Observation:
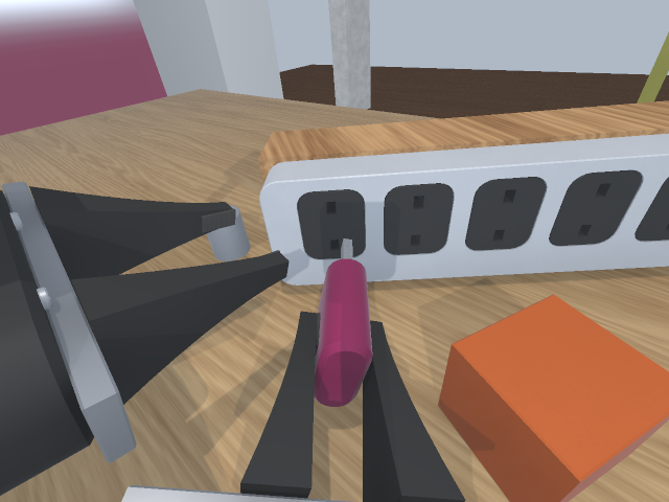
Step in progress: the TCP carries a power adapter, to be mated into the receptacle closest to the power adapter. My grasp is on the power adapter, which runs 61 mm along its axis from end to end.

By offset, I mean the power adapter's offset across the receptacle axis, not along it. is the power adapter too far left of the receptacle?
no
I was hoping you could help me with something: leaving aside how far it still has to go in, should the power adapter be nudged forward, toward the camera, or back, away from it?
forward
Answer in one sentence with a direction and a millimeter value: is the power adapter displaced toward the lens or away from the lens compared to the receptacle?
It is displaced 8.6 mm away from the lens.
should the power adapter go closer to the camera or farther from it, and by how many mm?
closer to the camera, 8.6 mm
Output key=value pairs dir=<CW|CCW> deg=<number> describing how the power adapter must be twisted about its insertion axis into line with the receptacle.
dir=CCW deg=15
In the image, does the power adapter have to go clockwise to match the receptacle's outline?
No.
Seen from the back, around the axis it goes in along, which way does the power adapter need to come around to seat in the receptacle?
Counterclockwise
